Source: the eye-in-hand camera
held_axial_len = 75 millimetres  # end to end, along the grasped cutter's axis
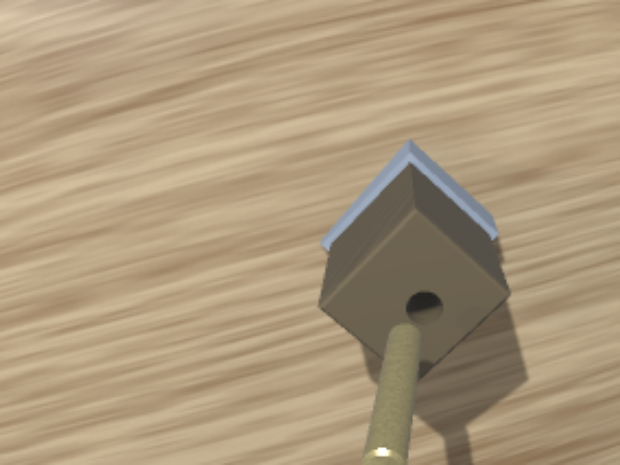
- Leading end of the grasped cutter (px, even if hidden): [405, 337]
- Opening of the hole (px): [424, 308]
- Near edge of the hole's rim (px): [423, 291]
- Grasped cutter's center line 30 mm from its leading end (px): [386, 451]
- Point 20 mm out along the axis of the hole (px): [430, 367]
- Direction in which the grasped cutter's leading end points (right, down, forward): [0.13, -0.37, 0.92]
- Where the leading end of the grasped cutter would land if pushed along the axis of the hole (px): [404, 306]

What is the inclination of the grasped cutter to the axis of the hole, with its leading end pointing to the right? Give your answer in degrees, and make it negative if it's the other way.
+5

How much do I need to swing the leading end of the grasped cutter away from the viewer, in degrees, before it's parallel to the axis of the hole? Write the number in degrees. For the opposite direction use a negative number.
-1

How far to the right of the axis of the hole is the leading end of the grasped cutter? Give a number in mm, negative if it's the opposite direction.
-3.3
